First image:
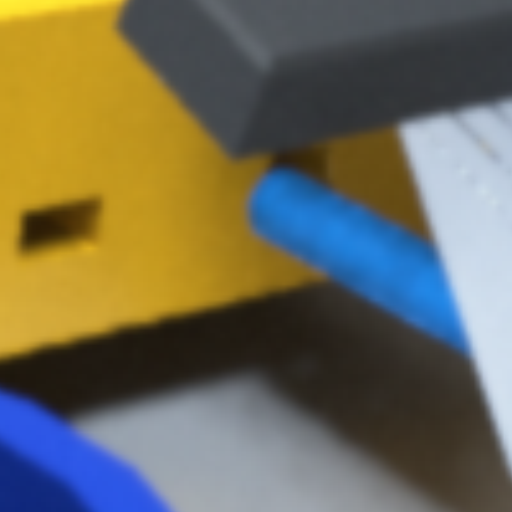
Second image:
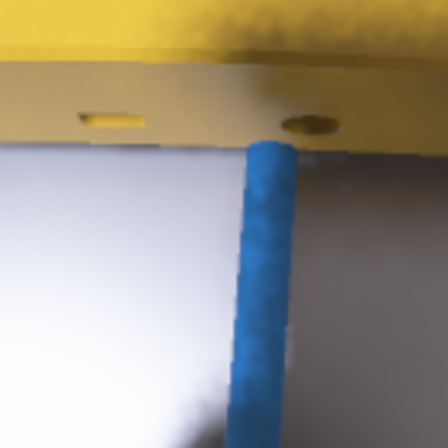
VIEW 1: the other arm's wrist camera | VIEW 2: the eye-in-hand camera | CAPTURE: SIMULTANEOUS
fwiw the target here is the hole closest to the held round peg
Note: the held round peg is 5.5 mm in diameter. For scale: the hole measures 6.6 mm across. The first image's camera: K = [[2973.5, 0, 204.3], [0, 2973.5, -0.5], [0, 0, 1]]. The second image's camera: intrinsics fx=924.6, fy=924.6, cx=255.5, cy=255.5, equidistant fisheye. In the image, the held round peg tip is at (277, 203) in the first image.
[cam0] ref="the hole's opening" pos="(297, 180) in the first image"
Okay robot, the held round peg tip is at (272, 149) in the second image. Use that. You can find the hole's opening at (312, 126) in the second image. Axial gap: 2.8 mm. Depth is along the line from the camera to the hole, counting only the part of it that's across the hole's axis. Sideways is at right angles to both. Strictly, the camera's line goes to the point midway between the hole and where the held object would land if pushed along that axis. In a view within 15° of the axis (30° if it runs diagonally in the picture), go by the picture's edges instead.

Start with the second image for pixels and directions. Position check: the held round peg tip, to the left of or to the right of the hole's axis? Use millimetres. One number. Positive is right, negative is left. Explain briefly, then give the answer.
Leading end at (272, 149), hole at (312, 126)
Gap along the axis ≈ 2.8 mm
Pushed straight in, it lands at (273, 124)
Its miss has a component of 38.9 px left
Scale that way ≈ 9.25 px/mm
Offset = 38.9 / 9.25 = 4.2 mm
Final answer: -4.2
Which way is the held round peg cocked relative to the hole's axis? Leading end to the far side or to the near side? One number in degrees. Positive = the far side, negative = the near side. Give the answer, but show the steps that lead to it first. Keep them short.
If it were straight, the held round peg would be seen about 73° from end-on
It's seen about 70° from end-on
Its back end leans 73 - 70 = 3° to the near side, so its leading end points to the far side
Final answer: 3
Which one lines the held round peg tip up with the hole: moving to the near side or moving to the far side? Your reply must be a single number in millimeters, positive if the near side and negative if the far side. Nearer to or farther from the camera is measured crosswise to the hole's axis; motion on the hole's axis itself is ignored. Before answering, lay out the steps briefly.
The second image: leading end at (272, 149), hole at (312, 126)
The first image: leading end at (277, 203), hole at (297, 180)
Let g be the gap along the axis, d the offset away from the second image's camera, and s the offset to the right in the second image
s ≈ -4.2 mm
In the second image it looks 2.6 mm out along the axis: 0.95 g + 0.32 d + 0.01 s = 2.6
In the first image it looks 2.3 mm across the axis (down is positive): 0.82 d - 0.57 s = 2.3
Solving: g = 2.8 mm, d = -0.1 mm
Final answer: -0.1
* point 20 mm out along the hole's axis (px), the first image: (474, 282)
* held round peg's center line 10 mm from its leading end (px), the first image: (360, 249)
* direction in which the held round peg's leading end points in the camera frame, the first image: [-0.57, -0.27, 0.77]
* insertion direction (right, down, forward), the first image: [-0.60, -0.32, 0.74]
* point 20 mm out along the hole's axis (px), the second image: (308, 310)
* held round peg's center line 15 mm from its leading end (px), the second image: (263, 286)
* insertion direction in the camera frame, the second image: [0.03, -0.98, 0.18]
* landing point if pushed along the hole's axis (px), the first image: (254, 189)
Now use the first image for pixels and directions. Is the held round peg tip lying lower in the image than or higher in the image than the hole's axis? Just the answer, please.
lower
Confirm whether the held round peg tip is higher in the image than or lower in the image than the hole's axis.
lower
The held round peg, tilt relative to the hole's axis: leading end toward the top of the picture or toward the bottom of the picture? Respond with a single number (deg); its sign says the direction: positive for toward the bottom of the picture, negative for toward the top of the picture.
1
